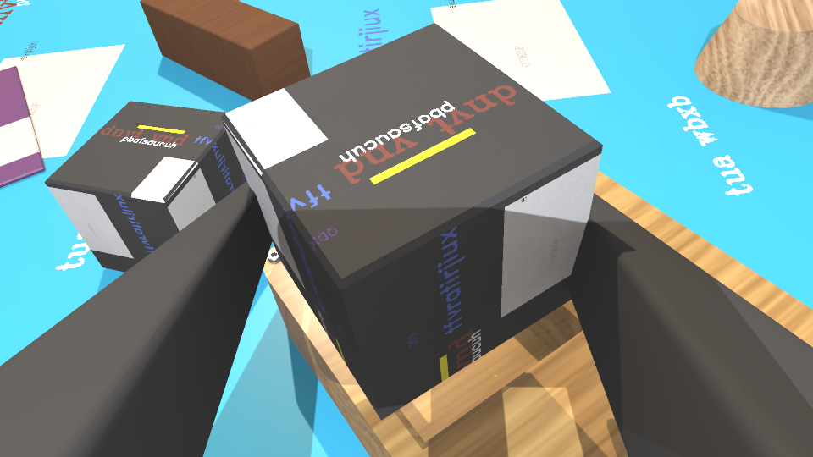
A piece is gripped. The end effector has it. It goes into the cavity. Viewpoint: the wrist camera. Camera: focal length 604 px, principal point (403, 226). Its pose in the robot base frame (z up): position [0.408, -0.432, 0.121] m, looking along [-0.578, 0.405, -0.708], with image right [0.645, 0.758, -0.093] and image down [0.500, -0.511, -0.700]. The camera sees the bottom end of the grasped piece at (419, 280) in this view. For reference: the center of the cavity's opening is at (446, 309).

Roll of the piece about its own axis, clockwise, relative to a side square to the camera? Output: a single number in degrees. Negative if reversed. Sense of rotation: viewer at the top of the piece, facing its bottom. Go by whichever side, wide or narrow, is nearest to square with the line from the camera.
-26.2
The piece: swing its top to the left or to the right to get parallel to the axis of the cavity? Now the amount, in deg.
0.7° right
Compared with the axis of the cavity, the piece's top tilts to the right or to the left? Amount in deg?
0.7° left
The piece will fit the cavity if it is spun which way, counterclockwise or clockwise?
counterclockwise
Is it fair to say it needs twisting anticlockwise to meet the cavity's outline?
Yes
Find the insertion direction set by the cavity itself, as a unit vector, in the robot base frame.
[0.00, 0.00, -1.00]
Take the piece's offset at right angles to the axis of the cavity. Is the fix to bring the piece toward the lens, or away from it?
Away from the lens, 12.3 mm.
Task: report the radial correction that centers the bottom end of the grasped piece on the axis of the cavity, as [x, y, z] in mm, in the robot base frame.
[-5.8, 12.5, 0.0]
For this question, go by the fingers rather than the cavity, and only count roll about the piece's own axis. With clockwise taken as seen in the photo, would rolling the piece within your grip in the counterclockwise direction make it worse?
Yes
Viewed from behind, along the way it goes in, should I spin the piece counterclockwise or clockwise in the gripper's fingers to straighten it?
clockwise
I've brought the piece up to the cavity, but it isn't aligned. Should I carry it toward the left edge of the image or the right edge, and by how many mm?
The right edge, 6.2 mm
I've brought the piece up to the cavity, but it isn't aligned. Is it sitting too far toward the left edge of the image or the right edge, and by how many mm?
The left edge, 6.2 mm
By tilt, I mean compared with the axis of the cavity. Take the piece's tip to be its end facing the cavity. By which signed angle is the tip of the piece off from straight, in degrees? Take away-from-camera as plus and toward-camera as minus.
+3.6°
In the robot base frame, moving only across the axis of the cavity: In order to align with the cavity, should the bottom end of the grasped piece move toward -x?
Yes
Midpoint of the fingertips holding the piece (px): (411, 208)
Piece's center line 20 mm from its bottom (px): (410, 222)
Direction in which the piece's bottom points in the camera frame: [0.10, 0.65, 0.75]
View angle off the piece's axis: 36.1°
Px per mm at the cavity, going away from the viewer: 3.0
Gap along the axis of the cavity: 28.0 mm
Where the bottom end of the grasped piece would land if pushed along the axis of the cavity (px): (427, 349)
